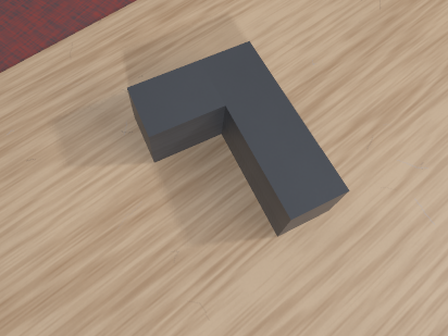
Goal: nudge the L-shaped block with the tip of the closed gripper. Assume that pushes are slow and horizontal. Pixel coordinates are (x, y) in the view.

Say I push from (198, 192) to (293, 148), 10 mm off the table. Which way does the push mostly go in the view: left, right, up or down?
right

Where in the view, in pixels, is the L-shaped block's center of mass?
(235, 127)

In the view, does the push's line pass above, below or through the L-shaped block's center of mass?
Below it

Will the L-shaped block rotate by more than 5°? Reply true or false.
true
